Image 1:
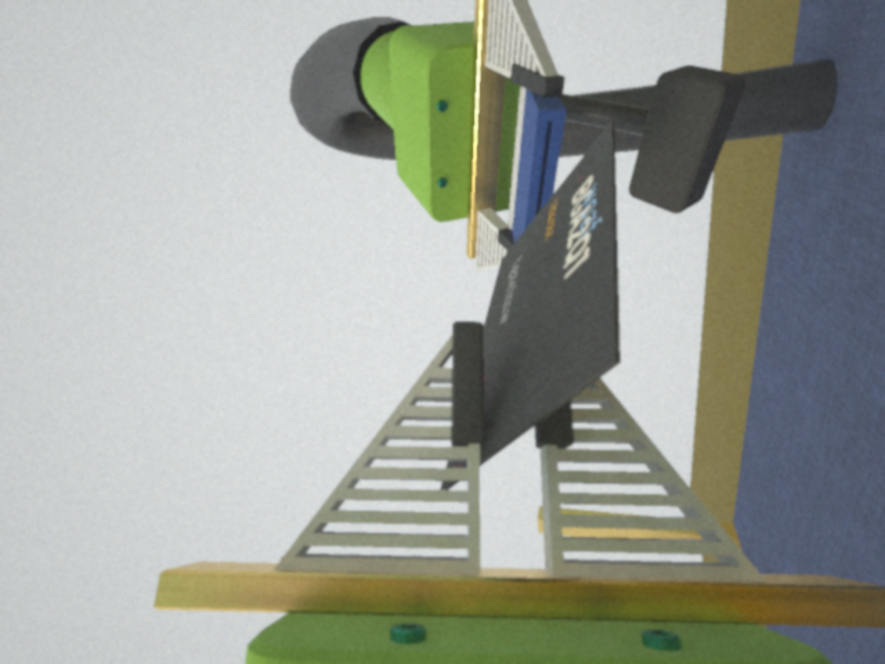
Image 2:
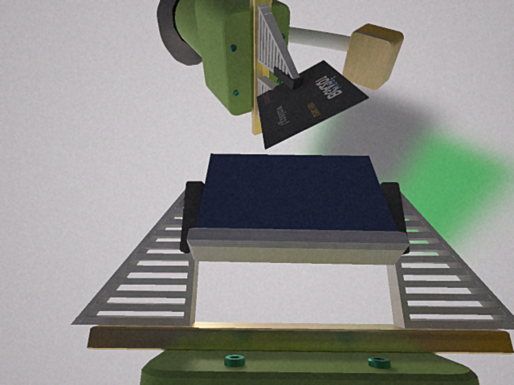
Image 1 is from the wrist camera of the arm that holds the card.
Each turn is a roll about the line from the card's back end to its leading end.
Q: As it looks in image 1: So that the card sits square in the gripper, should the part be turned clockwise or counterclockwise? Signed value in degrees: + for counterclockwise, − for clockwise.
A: 27.4

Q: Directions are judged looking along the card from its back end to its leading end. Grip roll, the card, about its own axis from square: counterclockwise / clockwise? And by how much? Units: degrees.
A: clockwise, 27.4 deg
